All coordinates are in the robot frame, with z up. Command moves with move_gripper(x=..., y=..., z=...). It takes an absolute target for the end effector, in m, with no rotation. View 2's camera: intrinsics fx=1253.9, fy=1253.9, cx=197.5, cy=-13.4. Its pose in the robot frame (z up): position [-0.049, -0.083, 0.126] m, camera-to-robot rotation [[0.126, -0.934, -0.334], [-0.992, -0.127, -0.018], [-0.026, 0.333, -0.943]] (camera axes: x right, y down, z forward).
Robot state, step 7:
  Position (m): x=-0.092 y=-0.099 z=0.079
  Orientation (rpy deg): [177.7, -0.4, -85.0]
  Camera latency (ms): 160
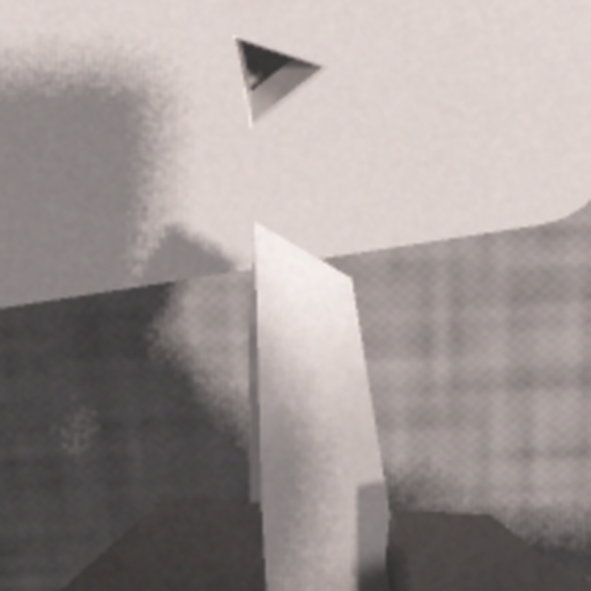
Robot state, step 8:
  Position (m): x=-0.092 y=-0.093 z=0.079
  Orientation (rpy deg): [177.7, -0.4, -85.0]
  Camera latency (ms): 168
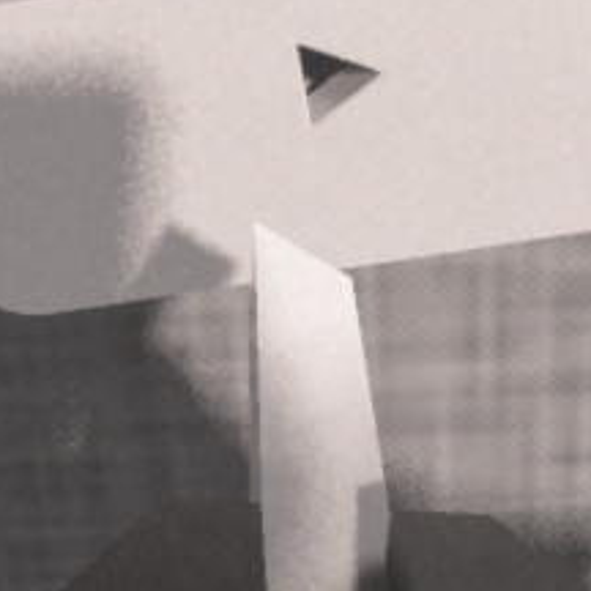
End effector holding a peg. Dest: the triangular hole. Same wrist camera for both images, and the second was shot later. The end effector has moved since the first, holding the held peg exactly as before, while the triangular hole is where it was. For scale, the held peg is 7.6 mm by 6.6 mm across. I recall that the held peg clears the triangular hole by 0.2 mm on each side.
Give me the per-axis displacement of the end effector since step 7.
x=0.000 y=0.006 z=0.000
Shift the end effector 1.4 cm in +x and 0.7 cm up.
move_gripper(x=-0.078, y=-0.093, z=0.086)
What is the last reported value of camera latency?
168 ms
